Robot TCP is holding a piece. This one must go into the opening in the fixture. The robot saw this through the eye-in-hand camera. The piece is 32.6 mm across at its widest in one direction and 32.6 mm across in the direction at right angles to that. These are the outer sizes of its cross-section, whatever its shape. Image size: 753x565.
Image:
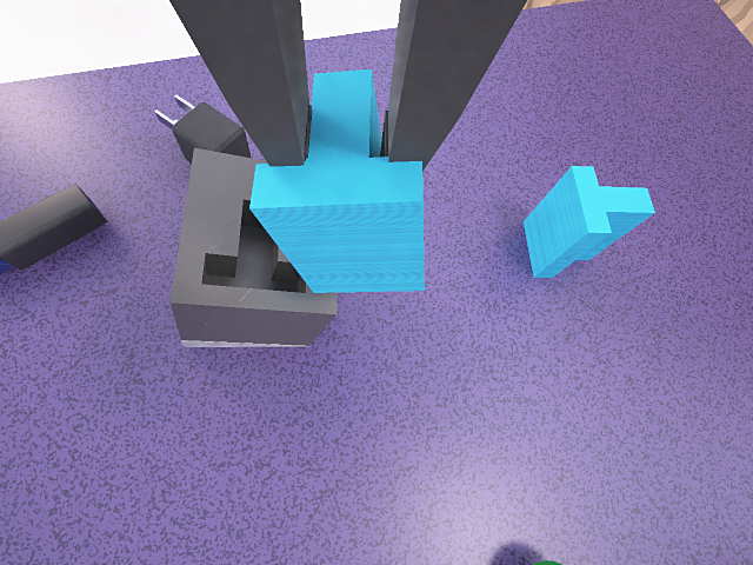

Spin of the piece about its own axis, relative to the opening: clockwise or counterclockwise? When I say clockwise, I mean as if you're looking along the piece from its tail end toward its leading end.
Clockwise
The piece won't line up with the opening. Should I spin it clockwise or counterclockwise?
Spin it 3° counterclockwise.
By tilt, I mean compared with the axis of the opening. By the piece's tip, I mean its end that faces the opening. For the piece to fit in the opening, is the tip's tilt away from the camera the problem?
Yes
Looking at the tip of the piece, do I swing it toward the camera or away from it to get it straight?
Toward
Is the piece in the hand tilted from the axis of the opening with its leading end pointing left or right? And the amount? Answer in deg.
Right, 24 deg
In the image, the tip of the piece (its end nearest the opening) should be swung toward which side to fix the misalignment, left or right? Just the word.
left
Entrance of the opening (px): [259, 243]
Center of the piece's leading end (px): [369, 241]
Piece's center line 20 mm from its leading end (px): [360, 207]
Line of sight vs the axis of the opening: 26 deg
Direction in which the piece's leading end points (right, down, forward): [0.11, 0.35, 0.93]
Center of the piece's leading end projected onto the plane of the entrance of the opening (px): [344, 275]
